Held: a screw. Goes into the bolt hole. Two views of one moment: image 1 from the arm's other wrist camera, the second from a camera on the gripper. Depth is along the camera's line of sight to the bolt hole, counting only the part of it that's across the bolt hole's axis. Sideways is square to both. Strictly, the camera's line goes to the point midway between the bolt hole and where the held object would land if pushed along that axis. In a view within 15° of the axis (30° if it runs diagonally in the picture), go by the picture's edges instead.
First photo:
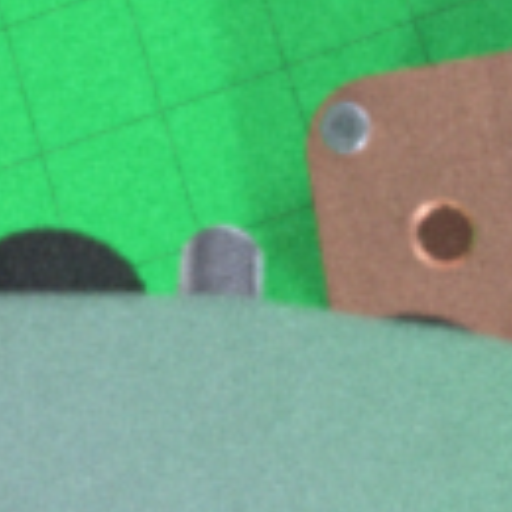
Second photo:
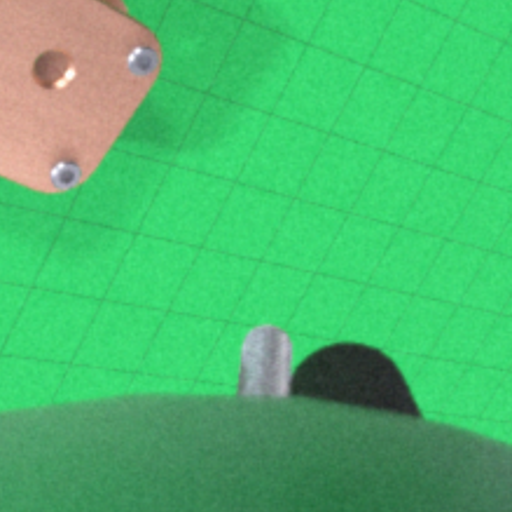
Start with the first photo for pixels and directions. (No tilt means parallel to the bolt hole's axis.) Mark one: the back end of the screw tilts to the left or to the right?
right
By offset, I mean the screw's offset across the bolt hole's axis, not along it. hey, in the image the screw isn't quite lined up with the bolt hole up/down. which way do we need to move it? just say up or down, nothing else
down
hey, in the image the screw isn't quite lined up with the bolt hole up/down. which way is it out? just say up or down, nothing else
up
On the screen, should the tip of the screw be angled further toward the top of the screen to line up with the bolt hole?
No
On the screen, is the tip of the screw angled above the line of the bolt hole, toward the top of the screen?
Yes
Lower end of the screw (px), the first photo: (221, 259)
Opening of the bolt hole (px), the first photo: (443, 233)
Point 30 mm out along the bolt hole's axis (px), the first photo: (383, 244)
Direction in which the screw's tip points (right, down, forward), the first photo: [0.03, -0.34, 0.94]
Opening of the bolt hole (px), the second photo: (53, 68)
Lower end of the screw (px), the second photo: (267, 345)
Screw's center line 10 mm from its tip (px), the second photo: (263, 390)
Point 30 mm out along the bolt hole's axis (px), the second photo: (114, 151)
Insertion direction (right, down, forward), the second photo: [-0.47, -0.46, 0.75]
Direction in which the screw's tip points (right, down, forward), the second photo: [0.03, -0.34, 0.94]
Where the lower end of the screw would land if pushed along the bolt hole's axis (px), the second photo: (59, 69)
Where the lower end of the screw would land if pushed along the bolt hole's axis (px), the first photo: (438, 225)
